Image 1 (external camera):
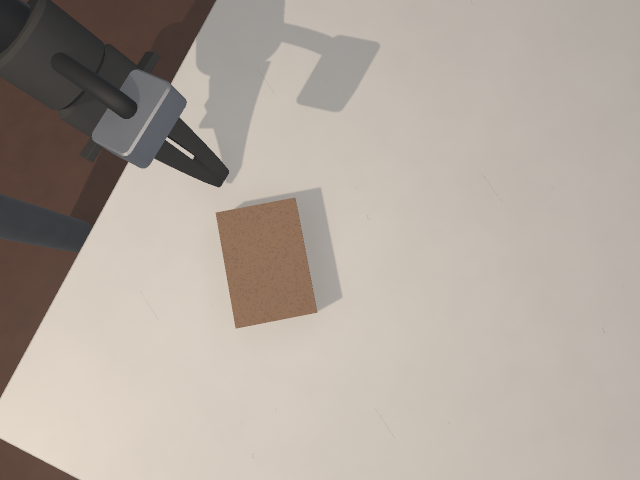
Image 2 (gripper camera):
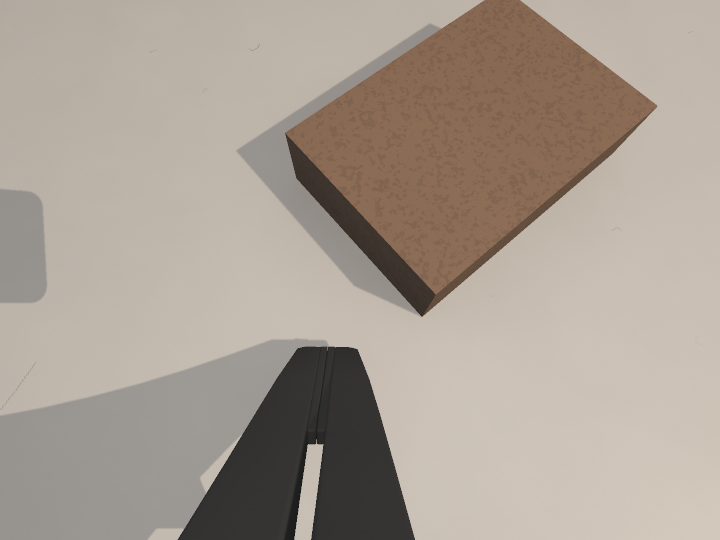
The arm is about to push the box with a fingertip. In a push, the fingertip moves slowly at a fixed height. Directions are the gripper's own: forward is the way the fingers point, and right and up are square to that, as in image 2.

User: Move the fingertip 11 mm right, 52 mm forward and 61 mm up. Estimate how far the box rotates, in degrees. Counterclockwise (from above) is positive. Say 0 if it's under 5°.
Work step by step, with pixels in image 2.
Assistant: The push goes from [328, 351] to [364, 149].
In image 2, it goes mostly up.
The center of mass is at [464, 144]. Projected to the push's height, it's at [462, 151].
The push's line passes left of the center of mass.
Pushing up, left of the center of mass, turns it clockwise.
Answer: -23
